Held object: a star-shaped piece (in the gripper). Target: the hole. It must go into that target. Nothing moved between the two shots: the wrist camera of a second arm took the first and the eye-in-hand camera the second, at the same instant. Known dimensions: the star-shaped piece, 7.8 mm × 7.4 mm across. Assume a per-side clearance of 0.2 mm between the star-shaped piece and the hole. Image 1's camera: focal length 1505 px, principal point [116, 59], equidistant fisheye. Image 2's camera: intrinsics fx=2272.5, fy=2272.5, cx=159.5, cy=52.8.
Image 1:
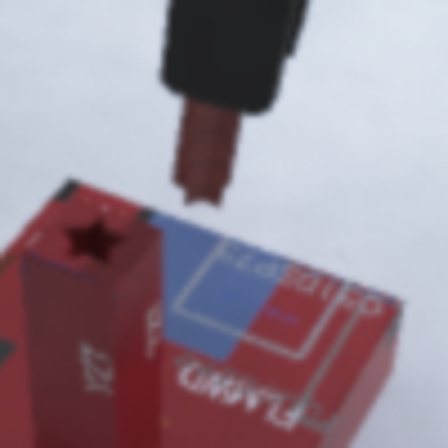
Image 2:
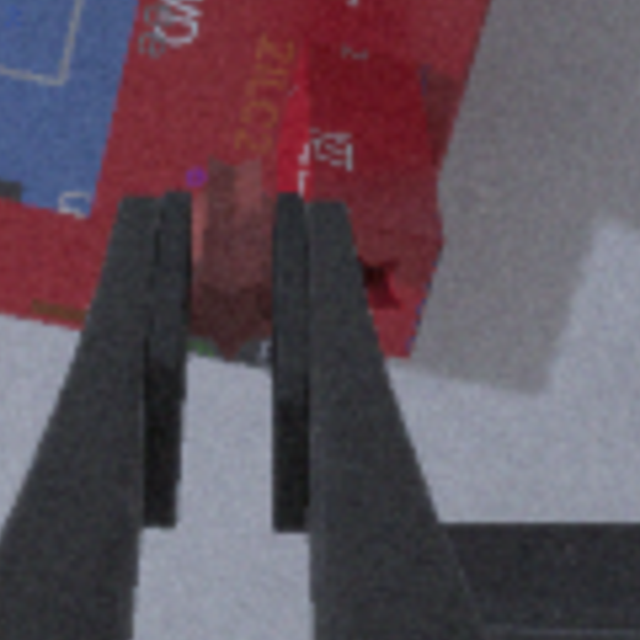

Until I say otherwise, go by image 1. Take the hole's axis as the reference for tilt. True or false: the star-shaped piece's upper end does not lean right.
false
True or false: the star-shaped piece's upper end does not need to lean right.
true
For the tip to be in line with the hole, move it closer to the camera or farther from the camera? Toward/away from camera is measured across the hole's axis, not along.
Closer
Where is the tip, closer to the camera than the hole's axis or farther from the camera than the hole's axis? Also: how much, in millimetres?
8.8 mm farther
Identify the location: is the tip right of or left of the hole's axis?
Right
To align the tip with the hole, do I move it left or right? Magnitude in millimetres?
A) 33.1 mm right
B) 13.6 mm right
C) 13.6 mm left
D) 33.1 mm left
C
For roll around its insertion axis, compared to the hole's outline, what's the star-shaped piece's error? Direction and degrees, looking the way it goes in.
Counterclockwise 12°
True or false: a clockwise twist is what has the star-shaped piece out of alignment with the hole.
False
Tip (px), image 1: [201, 189]
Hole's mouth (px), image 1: [92, 239]
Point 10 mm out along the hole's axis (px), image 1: [90, 178]
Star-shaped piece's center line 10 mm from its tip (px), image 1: [211, 130]
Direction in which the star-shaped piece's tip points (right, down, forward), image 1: [-0.08, 0.78, 0.62]
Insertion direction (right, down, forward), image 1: [0.01, 0.80, 0.60]
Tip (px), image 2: [233, 189]
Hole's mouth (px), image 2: [362, 289]
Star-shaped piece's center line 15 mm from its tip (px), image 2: [231, 250]
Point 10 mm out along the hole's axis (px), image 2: [366, 343]
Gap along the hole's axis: 0.5 mm
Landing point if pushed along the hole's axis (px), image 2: [233, 187]
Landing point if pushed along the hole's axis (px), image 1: [201, 192]
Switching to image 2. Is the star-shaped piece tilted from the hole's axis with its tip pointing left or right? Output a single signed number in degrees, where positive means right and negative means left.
0
